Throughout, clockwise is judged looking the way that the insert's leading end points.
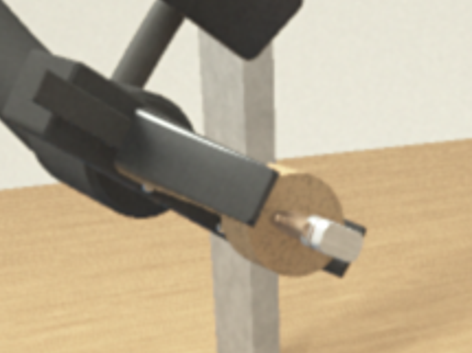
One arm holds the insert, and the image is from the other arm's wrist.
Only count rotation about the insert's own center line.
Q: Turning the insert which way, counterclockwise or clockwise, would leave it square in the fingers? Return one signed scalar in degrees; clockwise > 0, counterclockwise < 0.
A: -8

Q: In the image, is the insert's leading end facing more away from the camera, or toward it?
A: toward

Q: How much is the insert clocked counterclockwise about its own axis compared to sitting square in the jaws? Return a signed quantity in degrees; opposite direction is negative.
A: -8
